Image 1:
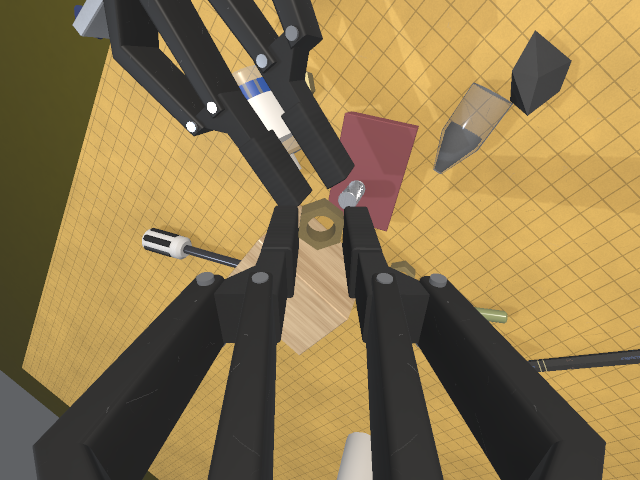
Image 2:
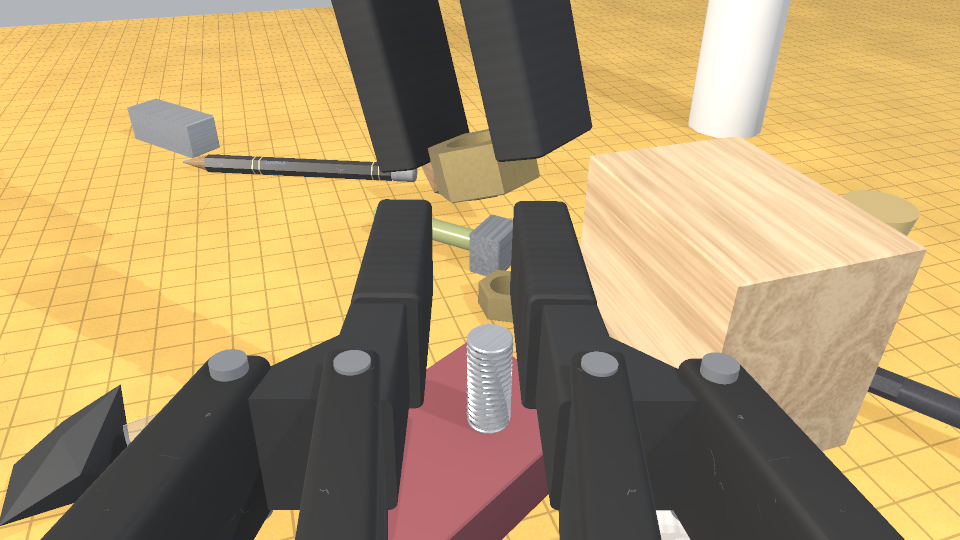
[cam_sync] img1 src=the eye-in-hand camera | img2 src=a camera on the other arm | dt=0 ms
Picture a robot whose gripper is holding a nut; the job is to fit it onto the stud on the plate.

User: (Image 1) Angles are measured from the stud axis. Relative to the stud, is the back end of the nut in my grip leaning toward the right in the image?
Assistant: Yes
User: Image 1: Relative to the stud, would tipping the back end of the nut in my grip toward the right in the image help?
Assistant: No
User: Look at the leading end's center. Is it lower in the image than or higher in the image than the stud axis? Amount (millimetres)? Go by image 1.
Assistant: 5.3 mm higher
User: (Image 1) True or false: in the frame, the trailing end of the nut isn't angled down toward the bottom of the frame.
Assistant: False
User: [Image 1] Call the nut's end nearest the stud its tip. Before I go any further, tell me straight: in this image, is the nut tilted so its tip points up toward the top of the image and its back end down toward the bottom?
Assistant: Yes
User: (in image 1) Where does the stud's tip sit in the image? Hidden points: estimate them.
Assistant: (347, 201)
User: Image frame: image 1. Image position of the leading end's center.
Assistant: (320, 219)
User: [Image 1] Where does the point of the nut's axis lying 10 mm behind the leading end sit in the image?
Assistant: (321, 229)
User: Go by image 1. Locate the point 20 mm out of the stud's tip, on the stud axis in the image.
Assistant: (338, 212)
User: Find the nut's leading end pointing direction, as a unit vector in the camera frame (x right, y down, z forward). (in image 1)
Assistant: [-0.02, -0.48, 0.88]
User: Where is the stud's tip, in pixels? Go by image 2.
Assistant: (490, 337)
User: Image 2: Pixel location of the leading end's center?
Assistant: (488, 186)
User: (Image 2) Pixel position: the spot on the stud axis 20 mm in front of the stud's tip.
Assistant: (491, 270)
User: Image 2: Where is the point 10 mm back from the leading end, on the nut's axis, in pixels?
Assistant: (477, 139)
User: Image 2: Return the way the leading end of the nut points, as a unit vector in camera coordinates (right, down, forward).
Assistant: [0.23, 0.92, 0.33]
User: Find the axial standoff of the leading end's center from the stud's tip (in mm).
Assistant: 44.4
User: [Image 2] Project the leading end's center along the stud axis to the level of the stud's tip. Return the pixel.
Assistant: (486, 351)
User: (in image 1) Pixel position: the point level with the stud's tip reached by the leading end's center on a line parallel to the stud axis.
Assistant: (344, 192)
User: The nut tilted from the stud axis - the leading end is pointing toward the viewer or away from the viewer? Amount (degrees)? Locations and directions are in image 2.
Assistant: 13° toward
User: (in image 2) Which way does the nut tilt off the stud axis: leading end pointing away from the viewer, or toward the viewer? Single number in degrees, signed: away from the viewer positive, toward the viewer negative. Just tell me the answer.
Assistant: -13
